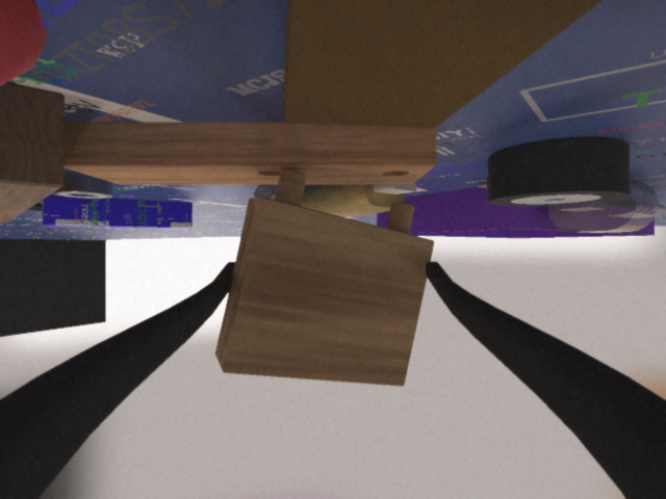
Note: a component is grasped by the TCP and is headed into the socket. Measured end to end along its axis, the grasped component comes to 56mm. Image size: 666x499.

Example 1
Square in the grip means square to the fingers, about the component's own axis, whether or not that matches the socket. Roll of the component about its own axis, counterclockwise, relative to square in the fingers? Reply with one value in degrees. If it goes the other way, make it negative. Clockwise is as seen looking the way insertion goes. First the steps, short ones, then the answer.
Across its leading end, its midline runs from (282, 168) to (412, 206)
Square in the fingers, that would run from (279, 173) to (424, 204)
So it's rolled about 24° clockwise
So: -24

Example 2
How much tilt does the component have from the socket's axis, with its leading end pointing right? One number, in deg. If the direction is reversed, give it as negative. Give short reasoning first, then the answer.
Leading end at (352, 188)
50 mm back along its center line: (316, 353)
If it were straight, that would be at (352, 356)
The difference has a component of 35.5 px left
At about 3.37 px/mm, that's 35.5 / 3.37 = 10.5 mm
Its rear end leans asin(10.5 / 50) = 12° that way, so its leading end points right
So: +12

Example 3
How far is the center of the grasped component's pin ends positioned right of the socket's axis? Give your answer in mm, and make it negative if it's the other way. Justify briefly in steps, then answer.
Leading end at (352, 188), socket at (333, 173)
Gap along the axis ≈ 4.6 mm
Pushed straight in, it lands at (352, 173)
Its miss has a component of 18.6 px right
Scale that way ≈ 3.35 px/mm
Offset = 18.6 / 3.35 = 5.6 mm
So: +5.6

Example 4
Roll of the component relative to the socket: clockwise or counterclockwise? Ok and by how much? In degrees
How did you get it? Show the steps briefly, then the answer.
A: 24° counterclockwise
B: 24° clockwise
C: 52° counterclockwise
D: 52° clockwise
Across its leading end, its midline runs from (282, 168) to (412, 206)
Matched to the socket, that would run from (279, 173) to (424, 204)
So it's rolled about 24° clockwise
So: B
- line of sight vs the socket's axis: 80°
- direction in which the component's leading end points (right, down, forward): [0.21, -0.98, 0.01]
